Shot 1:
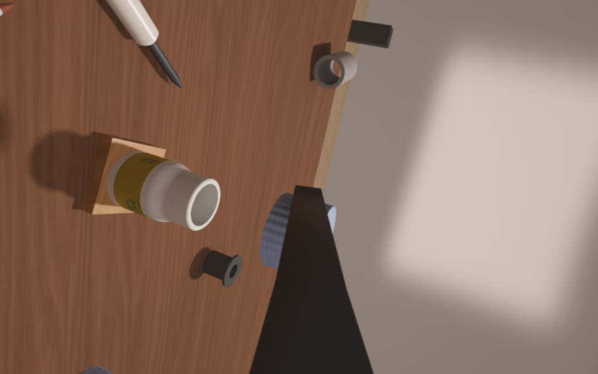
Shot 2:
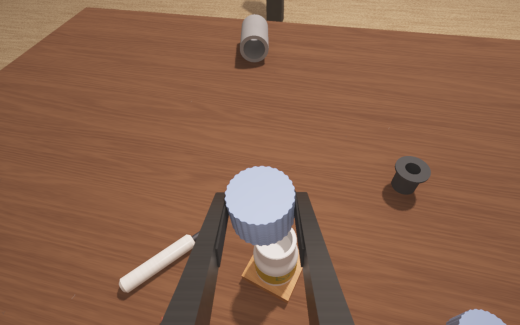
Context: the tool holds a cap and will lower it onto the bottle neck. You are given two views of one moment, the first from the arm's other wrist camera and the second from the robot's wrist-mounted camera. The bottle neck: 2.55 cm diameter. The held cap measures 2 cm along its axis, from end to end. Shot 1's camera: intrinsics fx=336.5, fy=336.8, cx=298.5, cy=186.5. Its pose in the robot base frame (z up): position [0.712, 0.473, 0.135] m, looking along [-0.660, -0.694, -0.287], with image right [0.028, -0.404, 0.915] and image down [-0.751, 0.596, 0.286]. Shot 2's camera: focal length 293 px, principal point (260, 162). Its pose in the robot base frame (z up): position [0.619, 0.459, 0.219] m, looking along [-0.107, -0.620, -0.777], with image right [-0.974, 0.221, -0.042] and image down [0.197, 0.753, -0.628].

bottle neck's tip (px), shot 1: (205, 205)
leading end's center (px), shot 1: (277, 228)
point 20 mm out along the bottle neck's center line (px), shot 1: (242, 218)
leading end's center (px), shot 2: (262, 216)
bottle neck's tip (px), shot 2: (275, 238)
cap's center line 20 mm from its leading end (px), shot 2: (259, 193)
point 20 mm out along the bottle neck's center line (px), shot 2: (275, 223)
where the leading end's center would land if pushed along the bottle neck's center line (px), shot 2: (265, 249)
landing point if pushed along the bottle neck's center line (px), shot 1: (195, 199)
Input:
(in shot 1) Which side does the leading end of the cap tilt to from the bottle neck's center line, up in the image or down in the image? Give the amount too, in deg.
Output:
down, 2°
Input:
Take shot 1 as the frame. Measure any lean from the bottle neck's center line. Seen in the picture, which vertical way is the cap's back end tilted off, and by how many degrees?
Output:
Up, 2°
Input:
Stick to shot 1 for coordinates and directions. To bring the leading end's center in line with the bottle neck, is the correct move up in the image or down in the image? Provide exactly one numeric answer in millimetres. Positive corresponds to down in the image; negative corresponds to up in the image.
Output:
0.9
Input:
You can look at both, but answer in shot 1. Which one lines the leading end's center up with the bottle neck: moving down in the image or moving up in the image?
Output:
down
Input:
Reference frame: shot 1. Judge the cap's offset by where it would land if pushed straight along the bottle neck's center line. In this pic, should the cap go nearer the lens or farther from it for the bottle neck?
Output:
Farther
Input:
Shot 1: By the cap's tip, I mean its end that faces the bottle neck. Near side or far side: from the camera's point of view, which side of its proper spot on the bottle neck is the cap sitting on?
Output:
Near side
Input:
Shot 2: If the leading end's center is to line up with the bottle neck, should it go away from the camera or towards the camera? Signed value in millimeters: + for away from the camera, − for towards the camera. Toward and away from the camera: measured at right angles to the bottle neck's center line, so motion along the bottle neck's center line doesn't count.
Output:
6.5
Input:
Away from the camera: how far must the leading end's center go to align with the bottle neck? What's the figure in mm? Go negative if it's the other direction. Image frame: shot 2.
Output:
6.5
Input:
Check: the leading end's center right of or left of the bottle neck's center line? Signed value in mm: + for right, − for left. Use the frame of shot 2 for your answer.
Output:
-6.6
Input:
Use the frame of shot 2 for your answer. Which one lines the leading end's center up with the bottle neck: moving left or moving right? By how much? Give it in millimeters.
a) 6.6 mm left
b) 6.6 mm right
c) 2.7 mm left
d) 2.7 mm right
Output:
b
